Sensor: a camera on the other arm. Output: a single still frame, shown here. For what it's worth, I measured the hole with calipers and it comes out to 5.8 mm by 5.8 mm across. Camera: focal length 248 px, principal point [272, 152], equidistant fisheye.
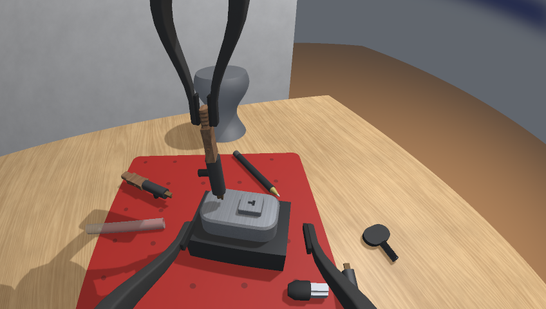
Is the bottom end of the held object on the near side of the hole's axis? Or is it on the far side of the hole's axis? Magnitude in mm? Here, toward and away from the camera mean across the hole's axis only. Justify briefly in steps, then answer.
Tip at [220, 197], hole at [251, 202]
Gap along the axis ≈ 0.4 mm
Pushed straight in, it lands at [220, 198]
Its miss has a component of 6.0 px to the far side
Scale that way ≈ 0.86 px/mm
Offset = 6.0 / 0.86 = 7.0 mm
=> 7.0 mm to the far side

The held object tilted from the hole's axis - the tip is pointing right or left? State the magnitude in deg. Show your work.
Tip at [220, 197]
50 mm back along its center line: [210, 147]
If it were straight, that would be at [215, 148]
The difference has a component of 5.0 px left
At about 1.37 px/mm, that's 5.0 / 1.37 = 3.6 mm
Its rear end leans asin(3.6 / 50) = 4° that way, so its tip points right
=> 4° right

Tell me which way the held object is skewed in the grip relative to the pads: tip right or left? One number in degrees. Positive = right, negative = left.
5

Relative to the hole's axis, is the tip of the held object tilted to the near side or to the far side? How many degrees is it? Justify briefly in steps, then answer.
Tip at [220, 197]
50 mm back along its center line: [210, 147]
If it were straight, that would be at [215, 148]
The difference has a component of 2.3 px to the far side
At about 0.78 px/mm, that's 2.3 / 0.78 = 2.9 mm
Its rear end leans asin(2.9 / 50) = 3° that way, so its tip points to the near side
=> 3° to the near side
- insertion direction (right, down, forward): [-0.06, 0.82, 0.57]
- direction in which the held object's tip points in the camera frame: [0.03, 0.85, 0.53]
